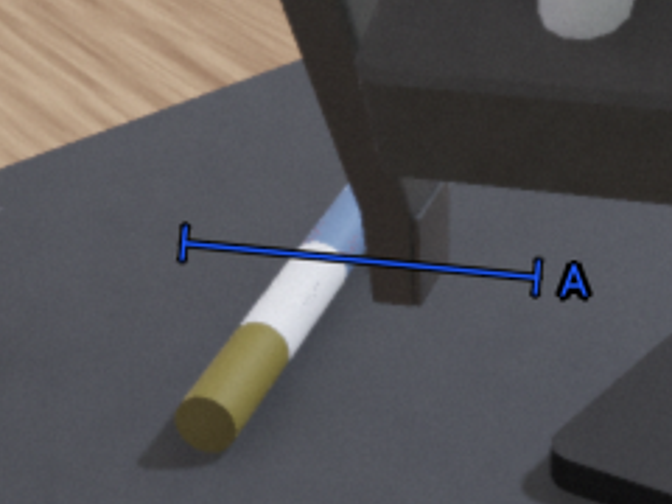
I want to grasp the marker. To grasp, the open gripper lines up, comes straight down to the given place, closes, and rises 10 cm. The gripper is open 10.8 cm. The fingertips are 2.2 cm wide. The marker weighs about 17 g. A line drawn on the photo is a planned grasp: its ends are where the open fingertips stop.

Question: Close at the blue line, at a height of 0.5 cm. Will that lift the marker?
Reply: Yes.
